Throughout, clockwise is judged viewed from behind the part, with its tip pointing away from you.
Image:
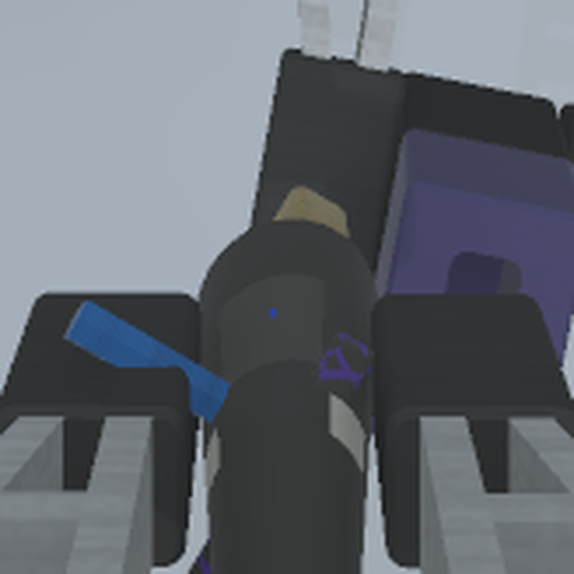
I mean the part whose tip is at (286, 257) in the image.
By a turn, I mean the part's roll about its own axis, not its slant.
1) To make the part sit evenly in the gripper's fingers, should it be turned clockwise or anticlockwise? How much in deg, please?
Anticlockwise, 31°
